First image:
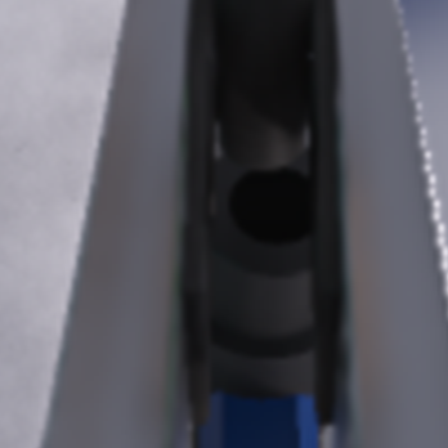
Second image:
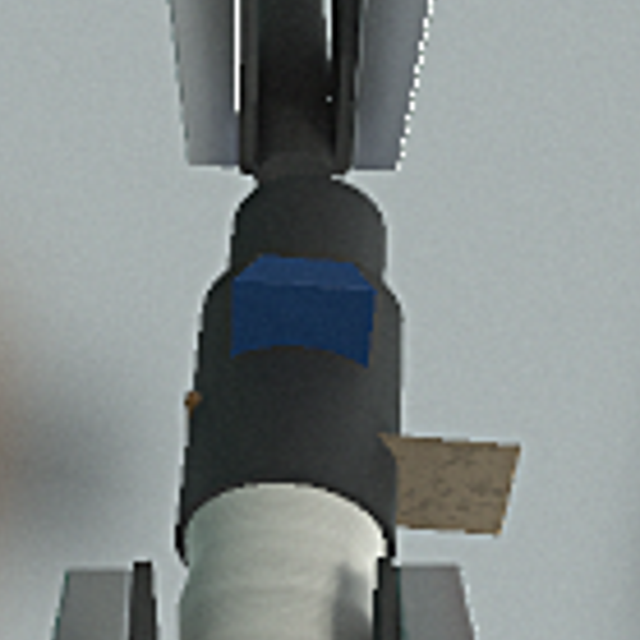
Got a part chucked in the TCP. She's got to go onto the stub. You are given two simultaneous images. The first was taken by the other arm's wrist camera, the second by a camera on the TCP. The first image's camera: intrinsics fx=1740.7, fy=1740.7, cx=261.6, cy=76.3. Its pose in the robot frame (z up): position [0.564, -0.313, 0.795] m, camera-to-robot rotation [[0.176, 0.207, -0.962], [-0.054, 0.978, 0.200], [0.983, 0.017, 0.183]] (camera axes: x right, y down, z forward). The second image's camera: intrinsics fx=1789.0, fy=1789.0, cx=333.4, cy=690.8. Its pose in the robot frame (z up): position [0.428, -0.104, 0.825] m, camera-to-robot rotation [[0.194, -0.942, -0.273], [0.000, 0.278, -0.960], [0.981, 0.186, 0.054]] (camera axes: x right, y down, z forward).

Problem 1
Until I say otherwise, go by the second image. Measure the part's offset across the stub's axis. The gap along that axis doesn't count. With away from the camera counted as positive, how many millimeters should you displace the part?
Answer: 1 mm
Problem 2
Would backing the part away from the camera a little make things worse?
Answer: No
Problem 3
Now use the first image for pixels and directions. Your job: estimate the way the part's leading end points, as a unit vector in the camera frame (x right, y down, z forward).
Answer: [0.08, -0.60, -0.80]
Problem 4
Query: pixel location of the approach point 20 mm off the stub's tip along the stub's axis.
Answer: [262, 275]
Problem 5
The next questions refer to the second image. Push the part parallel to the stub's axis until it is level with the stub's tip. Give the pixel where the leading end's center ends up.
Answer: [307, 176]
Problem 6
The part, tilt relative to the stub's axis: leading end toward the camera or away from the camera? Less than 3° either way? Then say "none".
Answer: toward
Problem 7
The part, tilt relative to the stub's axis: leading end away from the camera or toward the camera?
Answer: toward
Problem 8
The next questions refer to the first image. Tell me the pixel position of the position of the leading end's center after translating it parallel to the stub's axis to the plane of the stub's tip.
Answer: [276, 143]
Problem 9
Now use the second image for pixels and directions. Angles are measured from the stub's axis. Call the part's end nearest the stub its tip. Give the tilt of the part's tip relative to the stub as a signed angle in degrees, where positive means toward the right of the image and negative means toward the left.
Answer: +4.8°
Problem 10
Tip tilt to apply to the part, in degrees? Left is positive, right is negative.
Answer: +4.8°
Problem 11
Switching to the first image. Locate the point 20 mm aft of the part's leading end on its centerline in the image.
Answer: [258, 317]
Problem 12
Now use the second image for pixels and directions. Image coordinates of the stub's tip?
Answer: [294, 185]
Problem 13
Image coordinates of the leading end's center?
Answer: [309, 231]
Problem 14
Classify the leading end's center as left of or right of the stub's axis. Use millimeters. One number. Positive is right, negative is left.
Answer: 1
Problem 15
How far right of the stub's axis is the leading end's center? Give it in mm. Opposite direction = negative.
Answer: 1
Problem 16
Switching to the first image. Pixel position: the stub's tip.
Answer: [262, 134]
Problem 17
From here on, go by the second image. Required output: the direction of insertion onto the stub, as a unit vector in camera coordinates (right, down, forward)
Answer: [-0.03, -0.79, 0.61]
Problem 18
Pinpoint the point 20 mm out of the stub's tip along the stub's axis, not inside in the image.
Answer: [299, 327]
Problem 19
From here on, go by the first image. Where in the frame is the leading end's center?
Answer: [275, 204]
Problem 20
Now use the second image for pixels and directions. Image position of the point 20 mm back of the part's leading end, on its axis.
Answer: [296, 398]
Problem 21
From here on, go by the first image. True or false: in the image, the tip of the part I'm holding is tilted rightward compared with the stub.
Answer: True
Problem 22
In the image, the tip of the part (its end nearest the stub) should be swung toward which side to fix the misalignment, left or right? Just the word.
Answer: left
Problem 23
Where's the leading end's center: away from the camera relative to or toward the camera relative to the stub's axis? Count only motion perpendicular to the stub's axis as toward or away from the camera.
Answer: toward
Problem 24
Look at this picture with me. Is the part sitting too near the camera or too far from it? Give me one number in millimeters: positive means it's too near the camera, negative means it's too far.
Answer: +1 mm
